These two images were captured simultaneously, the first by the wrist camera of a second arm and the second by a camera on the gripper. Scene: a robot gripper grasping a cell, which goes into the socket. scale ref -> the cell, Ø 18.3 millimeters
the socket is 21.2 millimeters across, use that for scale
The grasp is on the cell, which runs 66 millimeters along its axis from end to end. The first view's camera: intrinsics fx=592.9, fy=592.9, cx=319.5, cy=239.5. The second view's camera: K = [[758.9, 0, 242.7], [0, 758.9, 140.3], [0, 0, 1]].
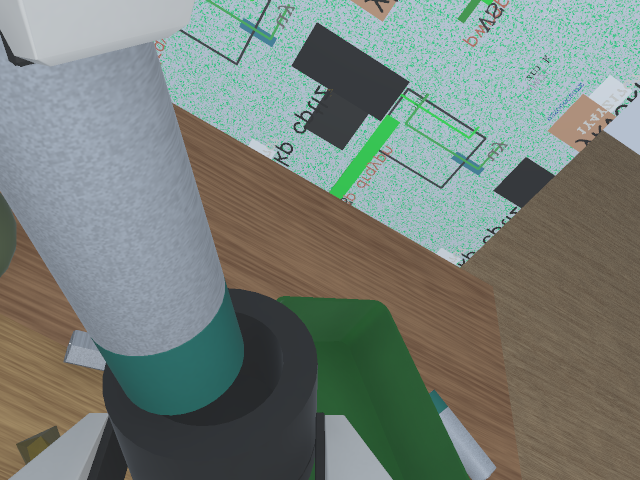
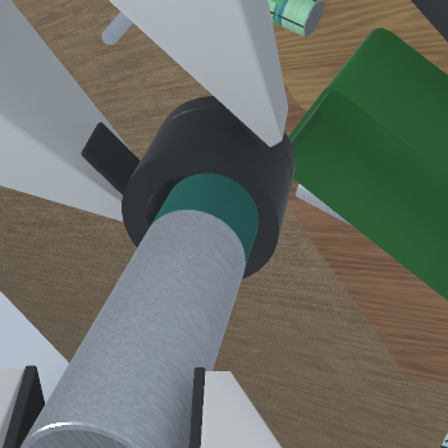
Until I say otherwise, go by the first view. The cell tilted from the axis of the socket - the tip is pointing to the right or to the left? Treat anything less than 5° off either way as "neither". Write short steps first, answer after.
Tip at [183, 359]
30 mm back along its center line: [117, 210]
If it were straight, that would be at [148, 194]
The difference has a component of 33.2 px to the left
At about 9.24 px/mm, that's 33.2 / 9.24 = 3.6 mm
Its back end leans asin(3.6 / 30) = 7° that way, so its tip points to the right
Answer: Right
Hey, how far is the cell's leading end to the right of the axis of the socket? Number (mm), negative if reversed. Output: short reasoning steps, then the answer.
Tip at [183, 359], socket at [212, 363]
Gap along the axis ≈ 1.3 mm
Pushed straight in, it lands at [184, 364]
Its miss has a component of 27.6 px to the left
Scale that way ≈ 6.91 px/mm
Offset = 27.6 / 6.91 = 4.0 mm
Answer: -4.0
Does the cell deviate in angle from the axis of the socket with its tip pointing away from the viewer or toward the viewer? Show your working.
If it were straight, the cell would be seen about 40° from end-on
It's seen about 37° from end-on
Its back end leans 40 - 37 = 3° toward the viewer, so its tip points away from the viewer
Answer: Away
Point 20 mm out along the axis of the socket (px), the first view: [196, 264]
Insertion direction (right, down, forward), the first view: [-0.02, 0.76, 0.65]
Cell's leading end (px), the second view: [211, 215]
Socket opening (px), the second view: [199, 222]
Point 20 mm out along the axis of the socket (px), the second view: [171, 290]
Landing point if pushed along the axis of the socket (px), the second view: [213, 211]
